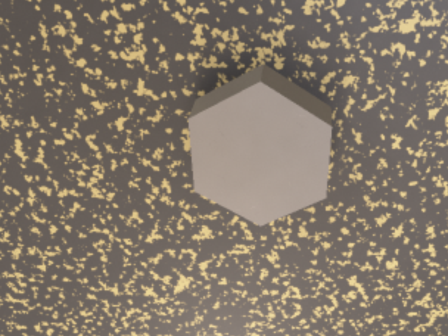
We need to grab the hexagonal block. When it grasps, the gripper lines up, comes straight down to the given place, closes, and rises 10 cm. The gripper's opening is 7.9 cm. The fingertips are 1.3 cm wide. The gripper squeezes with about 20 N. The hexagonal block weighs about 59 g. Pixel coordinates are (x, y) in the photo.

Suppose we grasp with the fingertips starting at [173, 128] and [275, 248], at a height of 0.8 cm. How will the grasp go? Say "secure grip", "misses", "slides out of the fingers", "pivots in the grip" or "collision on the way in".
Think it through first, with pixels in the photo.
Way in: clear.
The fingers overlap it by 1.2 cm from their tips.
They meet a corner or a slope.
That's too steep for friction to hold.
Answer: slides out of the fingers
